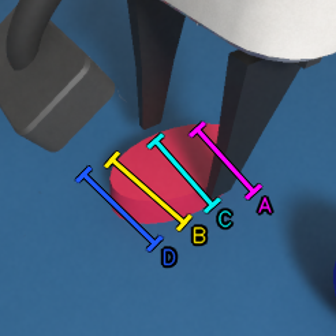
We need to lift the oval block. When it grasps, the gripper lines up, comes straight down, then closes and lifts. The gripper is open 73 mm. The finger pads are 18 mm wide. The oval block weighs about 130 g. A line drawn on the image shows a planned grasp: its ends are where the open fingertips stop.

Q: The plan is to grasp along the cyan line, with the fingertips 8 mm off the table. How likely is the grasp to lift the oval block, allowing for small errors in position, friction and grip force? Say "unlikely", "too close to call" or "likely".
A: likely
